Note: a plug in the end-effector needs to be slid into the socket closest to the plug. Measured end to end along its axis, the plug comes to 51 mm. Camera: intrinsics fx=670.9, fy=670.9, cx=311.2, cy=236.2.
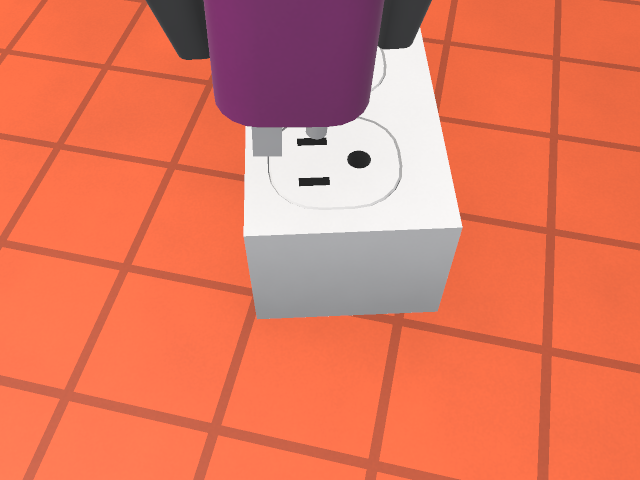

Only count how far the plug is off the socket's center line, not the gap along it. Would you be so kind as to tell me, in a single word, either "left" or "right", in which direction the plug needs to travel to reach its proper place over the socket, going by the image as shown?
right
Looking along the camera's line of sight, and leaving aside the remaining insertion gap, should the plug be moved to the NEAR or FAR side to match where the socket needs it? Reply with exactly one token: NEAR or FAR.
FAR
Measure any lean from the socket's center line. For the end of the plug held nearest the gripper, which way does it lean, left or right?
right
